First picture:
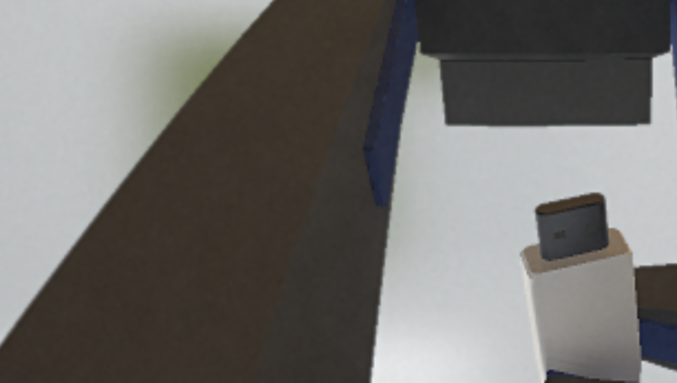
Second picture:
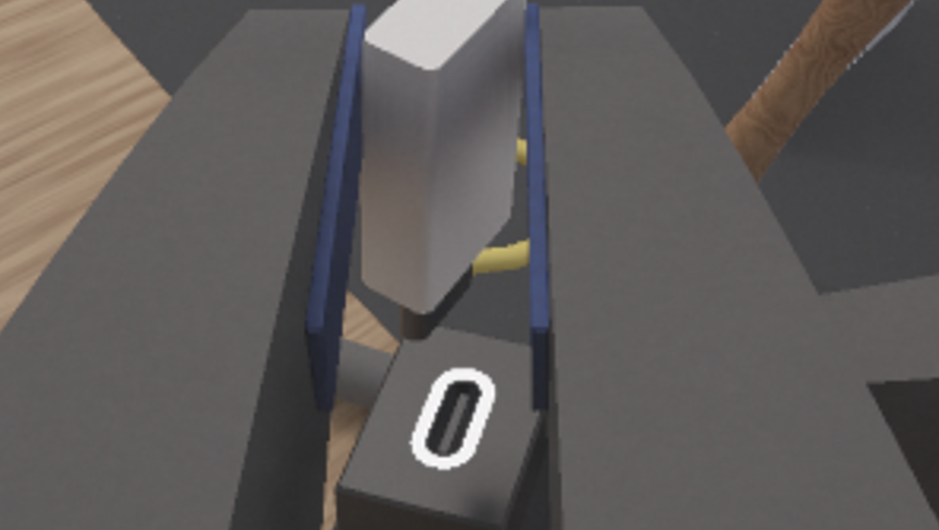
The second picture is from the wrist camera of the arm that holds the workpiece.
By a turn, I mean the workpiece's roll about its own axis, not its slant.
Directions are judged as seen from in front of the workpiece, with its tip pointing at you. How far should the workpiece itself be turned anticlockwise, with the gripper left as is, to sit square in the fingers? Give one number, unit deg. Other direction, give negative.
-31
